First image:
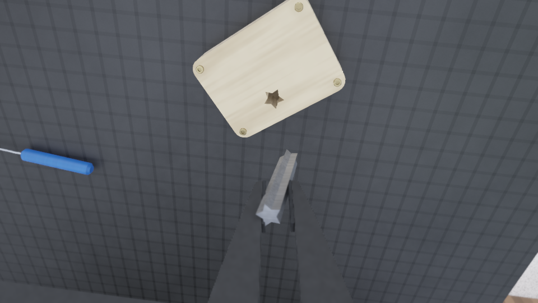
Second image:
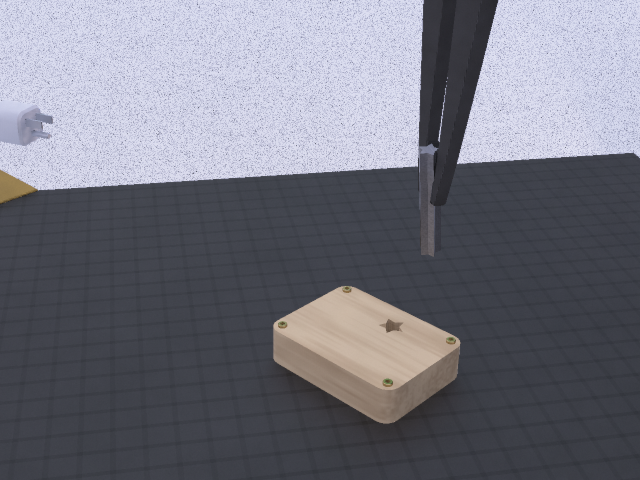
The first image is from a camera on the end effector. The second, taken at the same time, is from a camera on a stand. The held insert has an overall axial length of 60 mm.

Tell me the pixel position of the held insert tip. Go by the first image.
(289, 157)
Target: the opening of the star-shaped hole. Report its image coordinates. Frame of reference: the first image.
(273, 98)
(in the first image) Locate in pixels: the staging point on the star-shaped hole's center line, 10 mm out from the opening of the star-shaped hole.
(272, 104)
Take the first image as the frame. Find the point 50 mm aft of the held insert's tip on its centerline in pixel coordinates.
(273, 202)
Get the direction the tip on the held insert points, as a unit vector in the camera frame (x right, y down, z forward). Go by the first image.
[0.20, -0.38, 0.91]
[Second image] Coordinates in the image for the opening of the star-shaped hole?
(391, 326)
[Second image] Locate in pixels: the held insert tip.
(429, 250)
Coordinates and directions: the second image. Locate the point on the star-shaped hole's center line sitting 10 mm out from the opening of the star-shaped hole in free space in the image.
(392, 309)
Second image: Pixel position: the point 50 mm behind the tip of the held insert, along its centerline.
(429, 168)
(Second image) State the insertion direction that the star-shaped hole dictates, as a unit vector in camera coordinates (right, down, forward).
[-0.02, 0.88, 0.47]
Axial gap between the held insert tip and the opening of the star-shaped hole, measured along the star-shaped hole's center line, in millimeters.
34.6 mm
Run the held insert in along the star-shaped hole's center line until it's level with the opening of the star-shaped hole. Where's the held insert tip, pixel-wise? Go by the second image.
(425, 308)
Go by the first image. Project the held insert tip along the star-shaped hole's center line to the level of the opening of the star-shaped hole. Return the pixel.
(291, 131)
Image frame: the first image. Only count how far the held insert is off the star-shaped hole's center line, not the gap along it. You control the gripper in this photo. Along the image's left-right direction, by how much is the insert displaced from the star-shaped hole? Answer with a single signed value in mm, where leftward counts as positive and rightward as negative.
-14.2 mm
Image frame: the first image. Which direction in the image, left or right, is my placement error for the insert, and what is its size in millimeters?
Right, 14.2 mm
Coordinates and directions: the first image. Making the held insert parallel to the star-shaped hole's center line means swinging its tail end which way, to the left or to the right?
right
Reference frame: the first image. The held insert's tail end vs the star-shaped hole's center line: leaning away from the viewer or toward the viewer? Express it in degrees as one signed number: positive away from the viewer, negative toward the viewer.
-6
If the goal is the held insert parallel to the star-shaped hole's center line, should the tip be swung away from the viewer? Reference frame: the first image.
no
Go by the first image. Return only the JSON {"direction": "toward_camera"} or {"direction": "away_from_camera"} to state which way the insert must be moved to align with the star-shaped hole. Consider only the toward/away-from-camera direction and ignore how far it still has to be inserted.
{"direction": "toward_camera"}
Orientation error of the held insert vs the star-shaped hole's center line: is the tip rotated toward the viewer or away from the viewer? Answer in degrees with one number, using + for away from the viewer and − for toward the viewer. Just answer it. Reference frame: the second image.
+9
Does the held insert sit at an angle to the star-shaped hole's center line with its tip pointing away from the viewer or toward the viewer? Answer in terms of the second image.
away
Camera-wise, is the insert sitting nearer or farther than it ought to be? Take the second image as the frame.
farther
